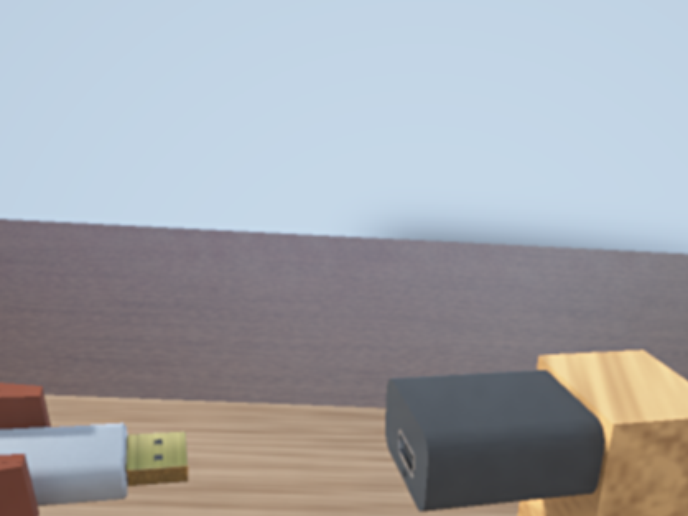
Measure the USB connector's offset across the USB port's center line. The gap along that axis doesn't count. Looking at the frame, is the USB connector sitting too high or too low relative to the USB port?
Too high
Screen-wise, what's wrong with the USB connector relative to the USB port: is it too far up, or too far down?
It's too far up on the screen.
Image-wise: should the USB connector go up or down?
Down
